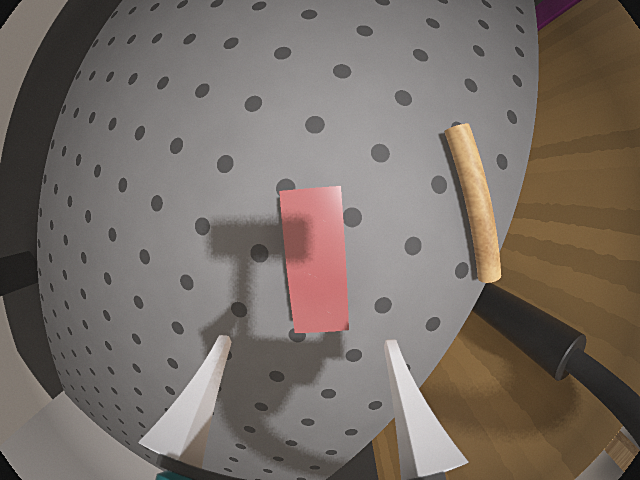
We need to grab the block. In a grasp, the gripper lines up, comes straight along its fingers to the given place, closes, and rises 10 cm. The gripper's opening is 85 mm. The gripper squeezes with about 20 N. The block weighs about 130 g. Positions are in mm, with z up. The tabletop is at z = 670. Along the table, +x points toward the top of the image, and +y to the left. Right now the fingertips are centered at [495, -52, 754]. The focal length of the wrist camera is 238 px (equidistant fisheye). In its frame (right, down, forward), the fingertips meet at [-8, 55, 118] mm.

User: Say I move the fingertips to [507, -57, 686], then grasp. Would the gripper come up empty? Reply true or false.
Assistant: false
